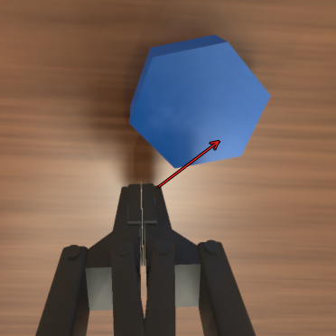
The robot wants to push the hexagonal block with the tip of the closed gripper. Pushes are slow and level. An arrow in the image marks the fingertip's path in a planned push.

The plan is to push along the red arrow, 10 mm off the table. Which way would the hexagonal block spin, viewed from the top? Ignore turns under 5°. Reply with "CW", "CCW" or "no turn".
CCW

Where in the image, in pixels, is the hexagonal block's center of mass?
[194, 100]

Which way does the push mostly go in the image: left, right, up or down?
right

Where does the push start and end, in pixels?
From [158, 186] to [218, 141]
